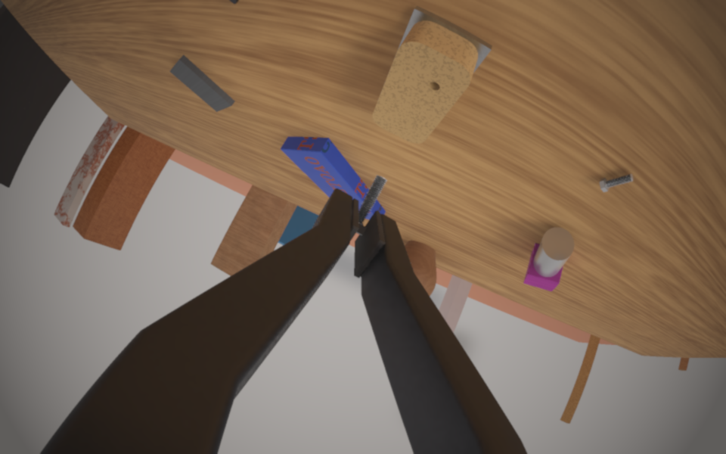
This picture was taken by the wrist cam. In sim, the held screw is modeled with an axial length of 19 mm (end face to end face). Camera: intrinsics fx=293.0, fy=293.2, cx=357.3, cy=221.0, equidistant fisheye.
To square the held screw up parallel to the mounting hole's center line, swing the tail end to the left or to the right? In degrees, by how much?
Right, 3 degrees
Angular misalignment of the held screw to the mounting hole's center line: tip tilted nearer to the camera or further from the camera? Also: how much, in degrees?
Nearer, 15 degrees
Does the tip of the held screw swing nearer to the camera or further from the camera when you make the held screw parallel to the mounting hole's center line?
Further
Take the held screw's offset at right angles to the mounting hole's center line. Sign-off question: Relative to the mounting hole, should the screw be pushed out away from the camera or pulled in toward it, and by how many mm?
In toward the camera, 3.2 mm
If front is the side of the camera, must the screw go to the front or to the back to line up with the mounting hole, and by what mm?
To the front, 3.2 mm.
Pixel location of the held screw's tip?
x=381, y=177
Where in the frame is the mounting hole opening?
x=434, y=86
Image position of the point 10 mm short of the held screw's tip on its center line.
x=367, y=205
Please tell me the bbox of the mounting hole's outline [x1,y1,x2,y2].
[429, 81, 439, 90]
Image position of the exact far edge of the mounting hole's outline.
x=432, y=89
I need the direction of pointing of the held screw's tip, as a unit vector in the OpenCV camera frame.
[0.47, -0.88, 0.00]
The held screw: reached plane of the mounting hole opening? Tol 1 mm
No
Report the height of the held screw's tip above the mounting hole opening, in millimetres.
44.0 mm
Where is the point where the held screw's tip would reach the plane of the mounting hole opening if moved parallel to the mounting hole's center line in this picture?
x=424, y=87
